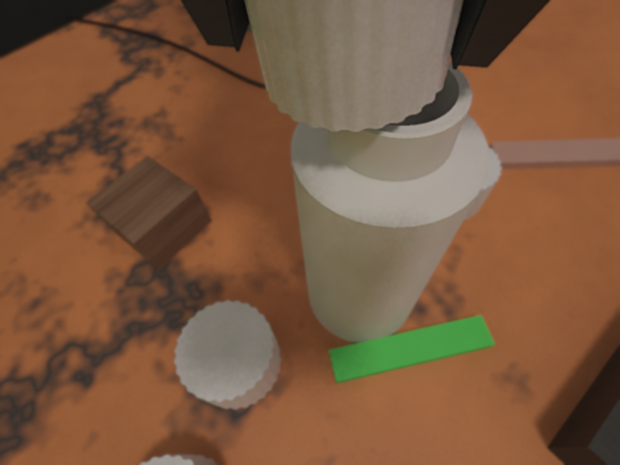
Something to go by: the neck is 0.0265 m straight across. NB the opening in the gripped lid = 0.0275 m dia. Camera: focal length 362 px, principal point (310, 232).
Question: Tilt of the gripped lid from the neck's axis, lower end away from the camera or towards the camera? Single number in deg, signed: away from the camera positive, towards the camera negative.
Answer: 0
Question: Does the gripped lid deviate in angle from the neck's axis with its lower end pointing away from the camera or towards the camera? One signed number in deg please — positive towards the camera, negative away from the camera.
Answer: 0
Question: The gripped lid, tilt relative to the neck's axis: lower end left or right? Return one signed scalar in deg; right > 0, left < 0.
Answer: 4
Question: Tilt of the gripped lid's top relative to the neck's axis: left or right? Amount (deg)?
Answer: Left, 4°
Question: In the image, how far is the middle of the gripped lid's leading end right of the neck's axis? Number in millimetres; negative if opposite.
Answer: -9
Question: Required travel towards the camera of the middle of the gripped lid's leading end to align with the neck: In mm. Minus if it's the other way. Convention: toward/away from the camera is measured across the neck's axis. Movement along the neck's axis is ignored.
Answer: 0
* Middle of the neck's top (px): (399, 85)
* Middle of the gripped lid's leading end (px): (353, 69)
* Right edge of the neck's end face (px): (469, 90)
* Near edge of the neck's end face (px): (395, 133)
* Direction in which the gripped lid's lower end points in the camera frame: [0.11, 0.53, 0.84]
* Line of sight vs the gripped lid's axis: 56°
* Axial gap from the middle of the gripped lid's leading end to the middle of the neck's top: 2 mm
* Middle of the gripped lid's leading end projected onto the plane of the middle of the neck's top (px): (352, 80)
